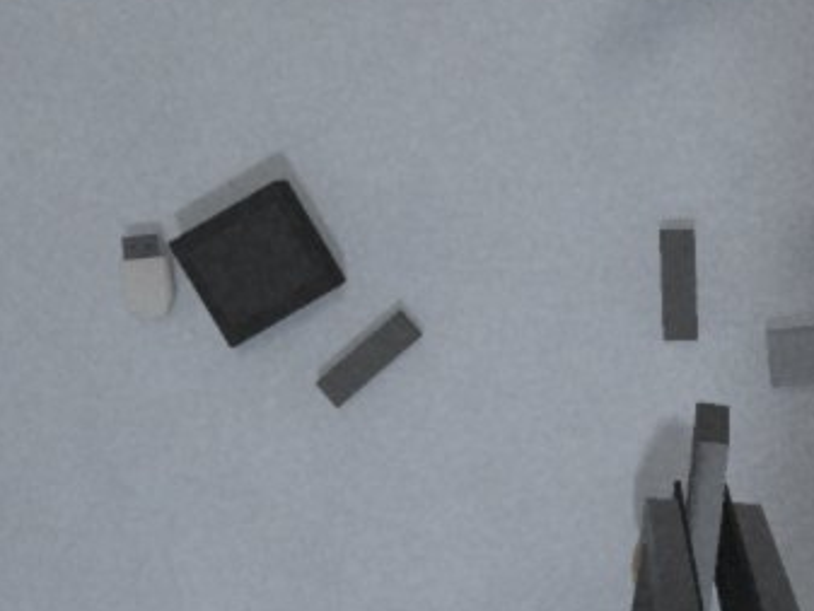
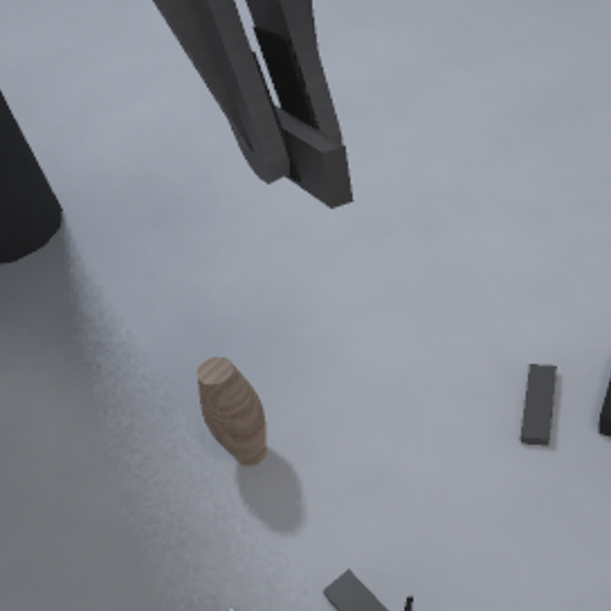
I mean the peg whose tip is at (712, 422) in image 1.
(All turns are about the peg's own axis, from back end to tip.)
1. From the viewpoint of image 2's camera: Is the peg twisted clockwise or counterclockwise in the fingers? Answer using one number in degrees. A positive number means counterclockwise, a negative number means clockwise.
-8.9
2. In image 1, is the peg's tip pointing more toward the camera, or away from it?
toward
